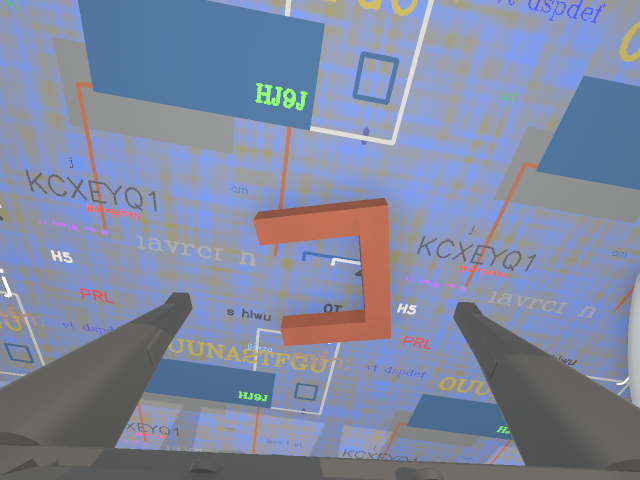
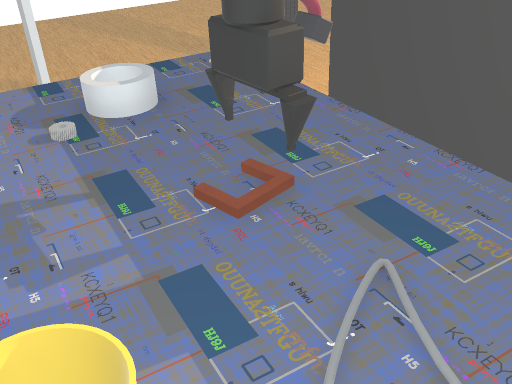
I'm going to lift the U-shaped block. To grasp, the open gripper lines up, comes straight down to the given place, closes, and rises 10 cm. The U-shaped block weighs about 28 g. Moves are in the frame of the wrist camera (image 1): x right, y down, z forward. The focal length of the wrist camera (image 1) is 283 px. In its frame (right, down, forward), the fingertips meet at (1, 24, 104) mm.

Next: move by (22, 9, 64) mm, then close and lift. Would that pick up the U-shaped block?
Yes

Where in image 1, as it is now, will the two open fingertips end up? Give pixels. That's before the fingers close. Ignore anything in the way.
(276, 293) and (439, 298)
